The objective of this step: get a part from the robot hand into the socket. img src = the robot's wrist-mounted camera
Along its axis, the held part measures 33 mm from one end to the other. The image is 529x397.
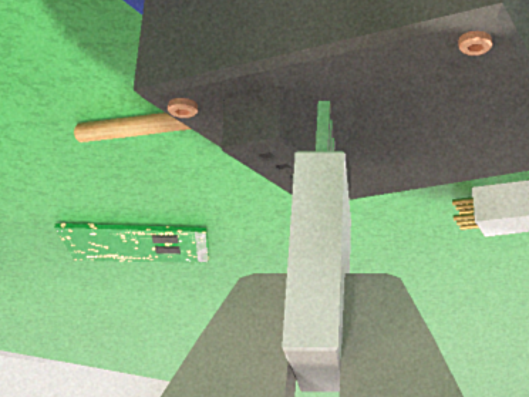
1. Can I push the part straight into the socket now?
No. Swing the part's back end 5° to the far side, pivoting on its tip. Roll it 22° counterclockwise, as seen from its back end. Move the part 5.5 mm left and 18.7 mm to the far side. Then push it straight in.
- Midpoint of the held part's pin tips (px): (328, 131)
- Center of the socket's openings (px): (290, 173)
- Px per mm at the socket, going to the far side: 2.2
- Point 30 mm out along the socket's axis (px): (284, 367)

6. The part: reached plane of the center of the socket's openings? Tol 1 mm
Yes
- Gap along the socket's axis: 0.9 mm
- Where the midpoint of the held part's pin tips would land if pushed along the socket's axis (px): (328, 125)
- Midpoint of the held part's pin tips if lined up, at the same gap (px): (290, 178)
